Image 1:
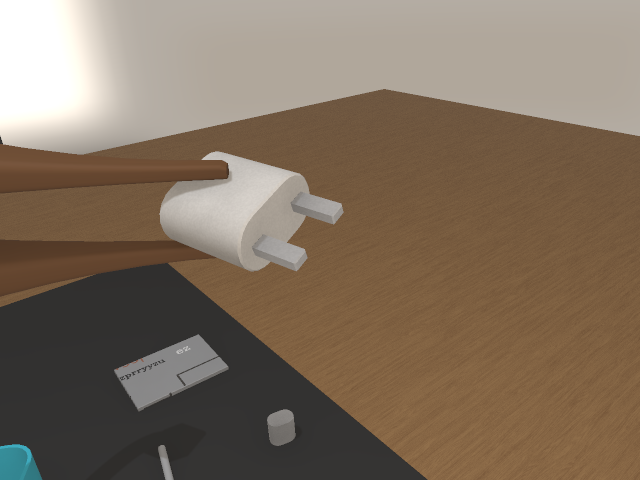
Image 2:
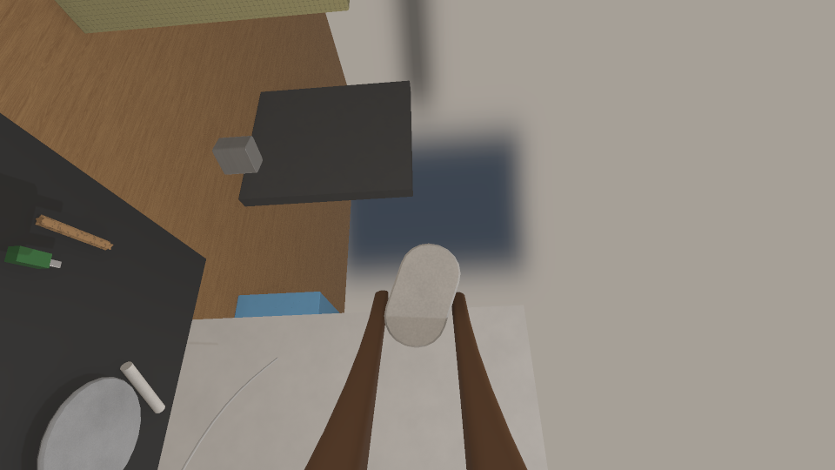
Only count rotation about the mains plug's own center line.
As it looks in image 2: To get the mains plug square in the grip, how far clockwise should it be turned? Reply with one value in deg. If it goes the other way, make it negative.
-17.7

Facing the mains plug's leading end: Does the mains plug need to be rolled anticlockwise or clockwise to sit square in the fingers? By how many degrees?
clockwise, 17.7°

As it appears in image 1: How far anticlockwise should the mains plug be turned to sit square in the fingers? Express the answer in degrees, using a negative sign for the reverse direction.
-17.7

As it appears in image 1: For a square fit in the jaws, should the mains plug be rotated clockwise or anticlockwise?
clockwise
